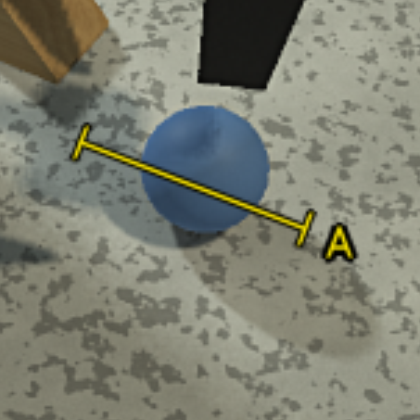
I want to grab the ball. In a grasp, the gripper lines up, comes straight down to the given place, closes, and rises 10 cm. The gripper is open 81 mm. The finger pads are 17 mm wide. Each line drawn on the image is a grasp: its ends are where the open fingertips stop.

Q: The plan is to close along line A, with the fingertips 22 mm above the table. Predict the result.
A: It's held firmly, and lifts cleanly.
